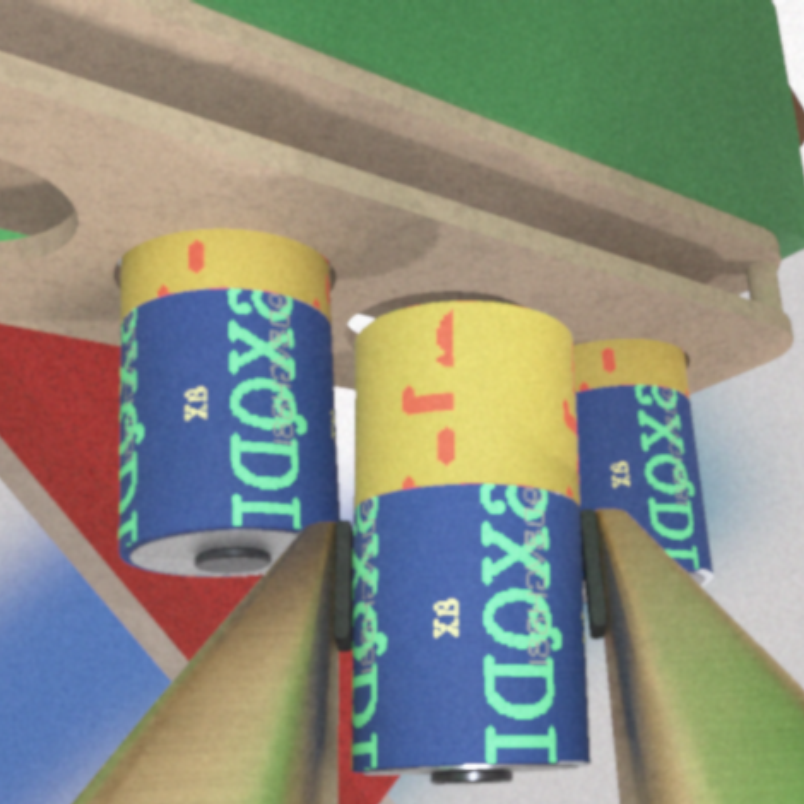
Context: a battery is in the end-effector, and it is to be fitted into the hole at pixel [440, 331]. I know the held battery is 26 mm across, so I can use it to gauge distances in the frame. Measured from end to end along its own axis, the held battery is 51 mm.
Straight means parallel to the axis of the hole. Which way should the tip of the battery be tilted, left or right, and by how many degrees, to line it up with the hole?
Left, 3 degrees
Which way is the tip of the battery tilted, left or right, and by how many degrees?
Right, 3 degrees
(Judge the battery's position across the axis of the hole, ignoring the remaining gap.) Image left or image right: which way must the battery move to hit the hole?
Image left
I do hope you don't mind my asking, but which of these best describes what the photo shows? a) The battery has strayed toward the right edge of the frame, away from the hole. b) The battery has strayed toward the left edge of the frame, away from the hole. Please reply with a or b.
a
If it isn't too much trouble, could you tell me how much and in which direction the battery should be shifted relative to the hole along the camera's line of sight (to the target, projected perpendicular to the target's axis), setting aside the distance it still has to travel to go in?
29.9 mm away from the camera
